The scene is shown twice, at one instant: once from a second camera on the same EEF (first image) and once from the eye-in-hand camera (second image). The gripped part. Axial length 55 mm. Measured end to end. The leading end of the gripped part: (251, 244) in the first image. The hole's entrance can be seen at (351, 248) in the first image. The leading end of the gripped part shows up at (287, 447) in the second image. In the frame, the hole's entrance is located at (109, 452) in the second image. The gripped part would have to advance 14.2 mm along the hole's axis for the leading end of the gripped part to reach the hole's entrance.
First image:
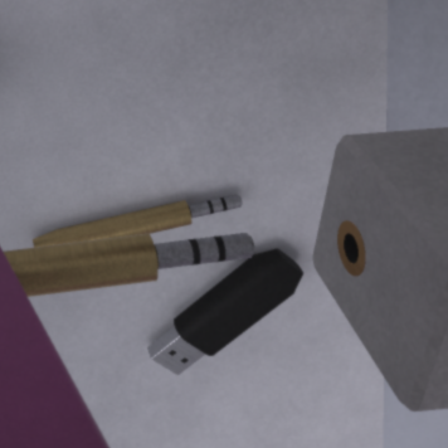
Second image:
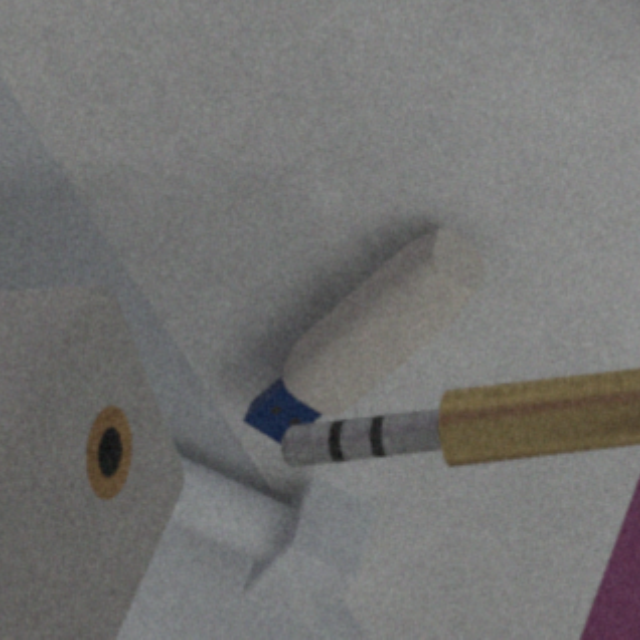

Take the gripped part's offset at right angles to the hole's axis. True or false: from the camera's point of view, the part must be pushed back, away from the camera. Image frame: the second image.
False

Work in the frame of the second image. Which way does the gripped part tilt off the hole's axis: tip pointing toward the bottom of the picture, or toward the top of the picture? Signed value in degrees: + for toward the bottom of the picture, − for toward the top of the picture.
2

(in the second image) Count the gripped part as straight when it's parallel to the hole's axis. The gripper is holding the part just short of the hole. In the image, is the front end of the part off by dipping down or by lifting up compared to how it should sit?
down

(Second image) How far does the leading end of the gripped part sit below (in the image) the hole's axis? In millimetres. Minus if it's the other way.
1

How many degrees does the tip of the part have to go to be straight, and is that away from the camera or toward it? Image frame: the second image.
2°, toward the camera

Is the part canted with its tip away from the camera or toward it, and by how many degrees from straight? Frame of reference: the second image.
Tip away from the camera, 2°
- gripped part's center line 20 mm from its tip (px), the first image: (108, 262)
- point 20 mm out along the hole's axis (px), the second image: (349, 432)
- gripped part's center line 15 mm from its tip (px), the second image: (461, 426)
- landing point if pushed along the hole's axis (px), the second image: (118, 461)
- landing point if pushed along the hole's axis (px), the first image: (351, 236)
